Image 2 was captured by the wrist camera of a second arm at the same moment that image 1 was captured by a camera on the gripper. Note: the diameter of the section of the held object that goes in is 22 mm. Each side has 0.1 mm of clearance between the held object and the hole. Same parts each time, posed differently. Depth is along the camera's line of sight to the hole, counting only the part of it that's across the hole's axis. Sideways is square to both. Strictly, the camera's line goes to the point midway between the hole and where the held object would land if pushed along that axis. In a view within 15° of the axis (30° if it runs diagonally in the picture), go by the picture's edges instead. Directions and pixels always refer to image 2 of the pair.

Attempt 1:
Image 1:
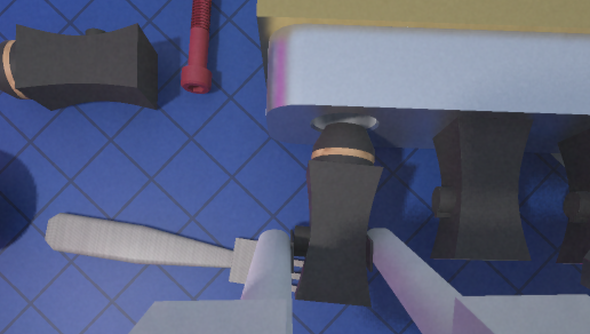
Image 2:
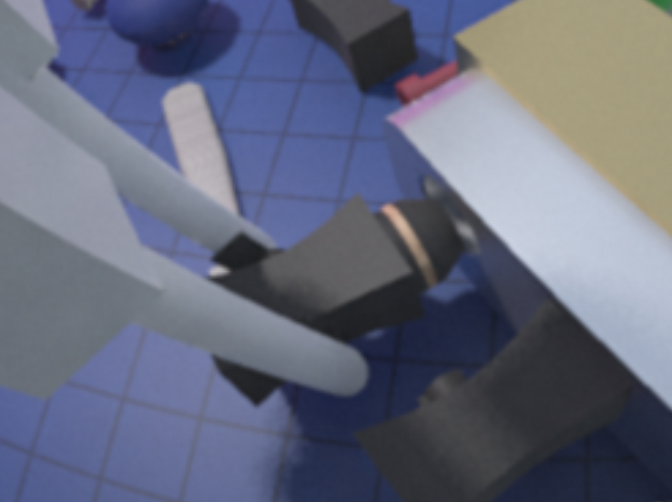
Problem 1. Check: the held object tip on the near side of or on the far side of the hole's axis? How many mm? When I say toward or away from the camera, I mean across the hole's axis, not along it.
far side, 1.6 mm
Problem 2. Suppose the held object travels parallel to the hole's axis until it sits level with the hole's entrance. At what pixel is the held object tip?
[450, 223]
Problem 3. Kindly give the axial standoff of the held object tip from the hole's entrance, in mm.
1.0 mm

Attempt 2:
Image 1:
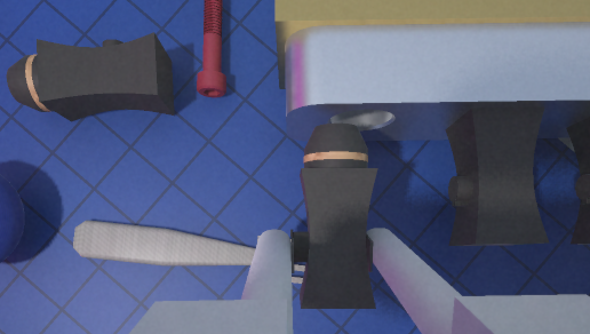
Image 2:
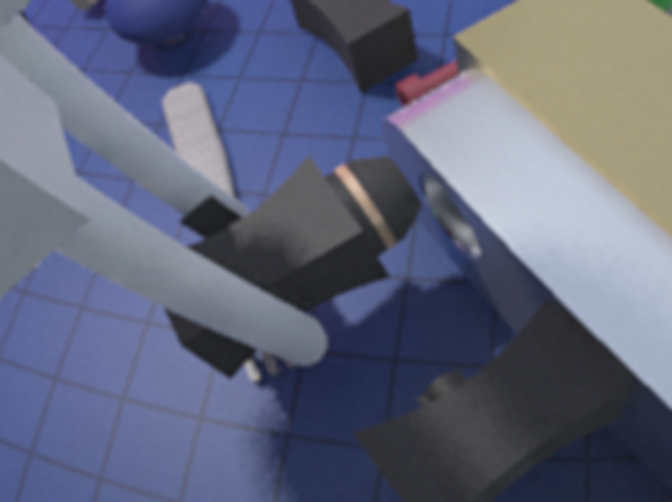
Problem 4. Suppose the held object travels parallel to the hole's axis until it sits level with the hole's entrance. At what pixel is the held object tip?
[420, 172]
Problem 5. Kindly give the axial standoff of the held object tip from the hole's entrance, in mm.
4.6 mm
